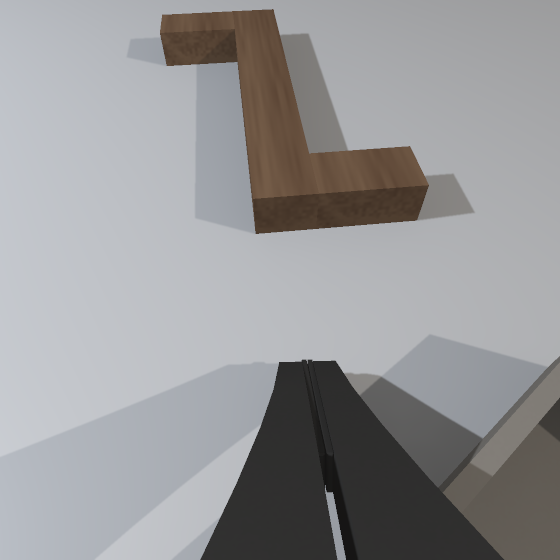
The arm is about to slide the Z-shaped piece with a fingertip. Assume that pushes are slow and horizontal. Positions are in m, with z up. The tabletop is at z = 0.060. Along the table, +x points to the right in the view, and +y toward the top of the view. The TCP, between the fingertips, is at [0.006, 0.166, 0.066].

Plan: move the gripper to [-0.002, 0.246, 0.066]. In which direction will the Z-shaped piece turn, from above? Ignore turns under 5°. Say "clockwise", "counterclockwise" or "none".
none

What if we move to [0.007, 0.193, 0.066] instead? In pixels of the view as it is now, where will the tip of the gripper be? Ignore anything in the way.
[309, 282]

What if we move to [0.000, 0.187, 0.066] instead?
[283, 300]
